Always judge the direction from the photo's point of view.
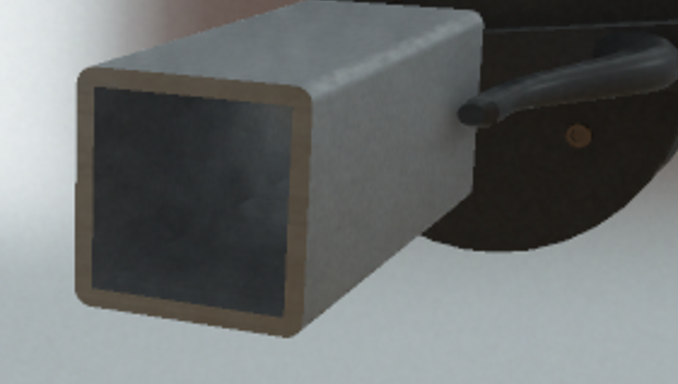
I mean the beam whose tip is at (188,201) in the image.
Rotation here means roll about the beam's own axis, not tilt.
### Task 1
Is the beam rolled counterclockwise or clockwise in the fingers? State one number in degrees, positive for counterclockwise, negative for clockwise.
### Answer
-7
